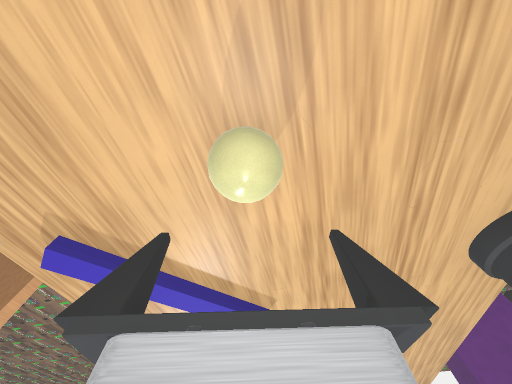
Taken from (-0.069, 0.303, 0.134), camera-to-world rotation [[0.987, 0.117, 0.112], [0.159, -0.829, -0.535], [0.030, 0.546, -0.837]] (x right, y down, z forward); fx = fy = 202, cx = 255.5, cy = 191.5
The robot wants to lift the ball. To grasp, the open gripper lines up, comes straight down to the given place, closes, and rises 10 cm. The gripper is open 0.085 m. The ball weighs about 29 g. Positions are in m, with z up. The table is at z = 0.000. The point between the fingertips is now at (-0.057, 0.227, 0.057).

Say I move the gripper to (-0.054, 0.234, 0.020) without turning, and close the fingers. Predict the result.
A finger catches its edge, and pushes it aside.

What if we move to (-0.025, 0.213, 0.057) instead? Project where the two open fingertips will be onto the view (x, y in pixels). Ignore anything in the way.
(228, 258) and (372, 255)

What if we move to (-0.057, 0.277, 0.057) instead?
(160, 145) and (373, 144)

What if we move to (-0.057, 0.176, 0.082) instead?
(161, 332) and (312, 327)

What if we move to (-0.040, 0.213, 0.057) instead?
(201, 255) and (348, 252)
